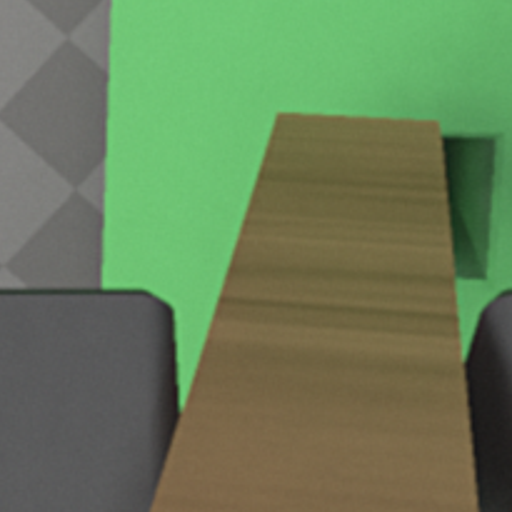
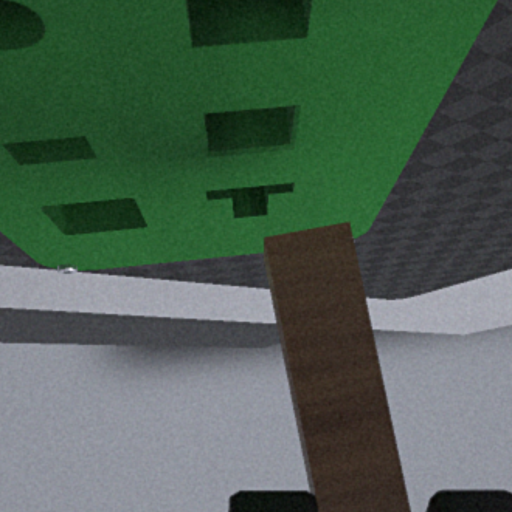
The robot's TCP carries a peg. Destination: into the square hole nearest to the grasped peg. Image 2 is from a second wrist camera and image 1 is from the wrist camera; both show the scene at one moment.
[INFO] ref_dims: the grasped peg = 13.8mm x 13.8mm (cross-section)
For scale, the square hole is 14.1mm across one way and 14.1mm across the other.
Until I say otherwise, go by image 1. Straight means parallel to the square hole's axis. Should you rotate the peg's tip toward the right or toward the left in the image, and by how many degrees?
Toward the left, 4°
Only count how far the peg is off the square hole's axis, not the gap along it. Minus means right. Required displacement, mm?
-5.2 mm
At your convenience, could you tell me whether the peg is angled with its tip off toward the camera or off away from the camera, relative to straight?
Away
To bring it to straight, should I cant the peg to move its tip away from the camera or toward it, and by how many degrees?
Tip toward the camera, 2°
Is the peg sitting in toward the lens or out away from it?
in
